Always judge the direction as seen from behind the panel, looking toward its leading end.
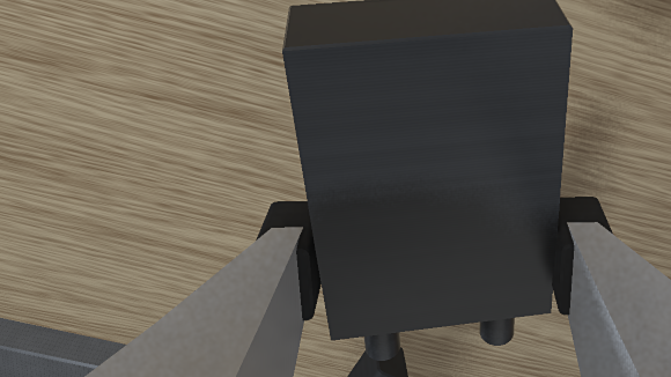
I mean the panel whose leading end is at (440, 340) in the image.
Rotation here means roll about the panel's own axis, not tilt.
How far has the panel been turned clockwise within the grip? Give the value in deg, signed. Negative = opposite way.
-6
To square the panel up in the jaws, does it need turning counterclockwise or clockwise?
clockwise
